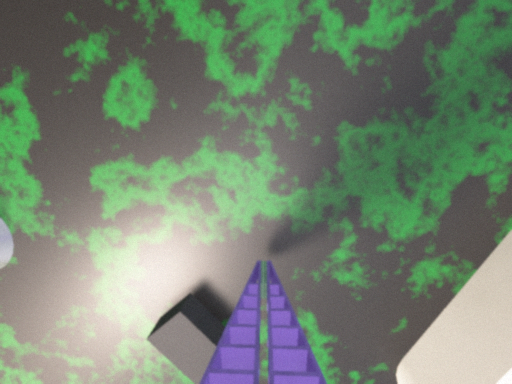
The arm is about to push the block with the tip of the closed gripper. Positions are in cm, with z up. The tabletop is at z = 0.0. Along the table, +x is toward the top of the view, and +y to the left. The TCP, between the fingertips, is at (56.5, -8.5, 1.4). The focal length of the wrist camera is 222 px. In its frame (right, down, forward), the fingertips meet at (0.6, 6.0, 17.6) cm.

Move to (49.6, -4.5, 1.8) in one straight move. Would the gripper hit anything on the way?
Yes
